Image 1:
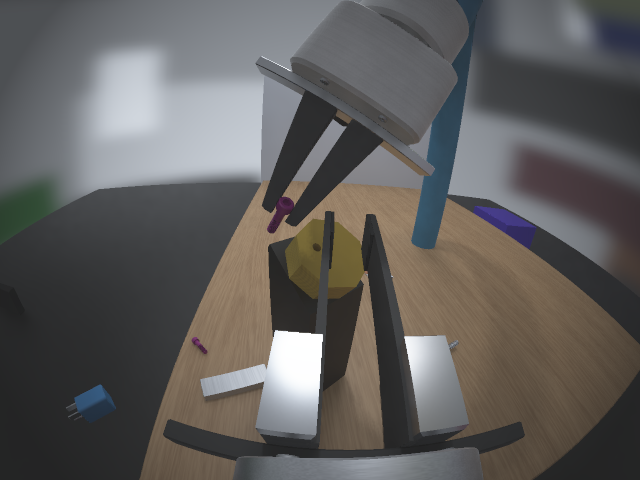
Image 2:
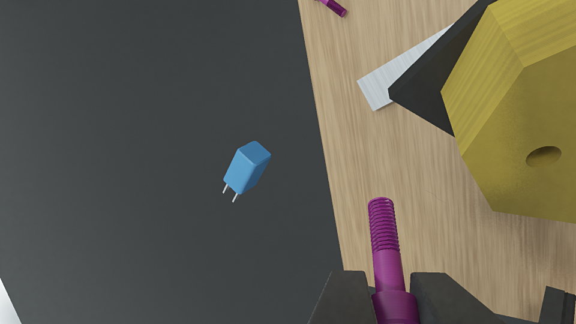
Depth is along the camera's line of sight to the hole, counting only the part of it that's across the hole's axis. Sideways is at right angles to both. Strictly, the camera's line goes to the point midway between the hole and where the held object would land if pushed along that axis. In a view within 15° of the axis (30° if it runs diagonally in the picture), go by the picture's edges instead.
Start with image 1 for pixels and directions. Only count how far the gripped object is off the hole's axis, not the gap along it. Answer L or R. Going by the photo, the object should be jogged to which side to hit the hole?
R
